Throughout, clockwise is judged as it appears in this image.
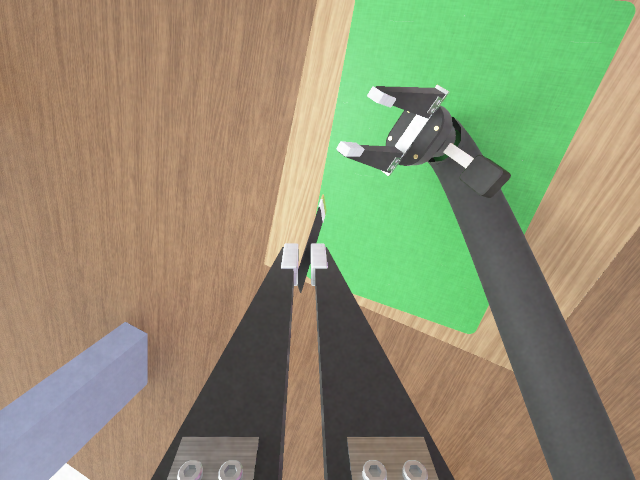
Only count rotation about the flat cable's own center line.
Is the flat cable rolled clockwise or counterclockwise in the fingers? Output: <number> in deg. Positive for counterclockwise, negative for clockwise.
+9
